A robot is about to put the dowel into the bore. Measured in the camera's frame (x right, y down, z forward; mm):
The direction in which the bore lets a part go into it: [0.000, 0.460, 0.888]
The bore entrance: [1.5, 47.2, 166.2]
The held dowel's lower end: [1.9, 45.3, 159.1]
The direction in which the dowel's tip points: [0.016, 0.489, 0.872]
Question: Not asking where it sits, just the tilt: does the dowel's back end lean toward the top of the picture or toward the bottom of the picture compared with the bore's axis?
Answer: up
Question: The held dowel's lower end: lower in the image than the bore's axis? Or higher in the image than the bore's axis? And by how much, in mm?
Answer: lower, 2 mm
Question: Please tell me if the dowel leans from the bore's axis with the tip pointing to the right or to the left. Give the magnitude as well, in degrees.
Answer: right, 1°
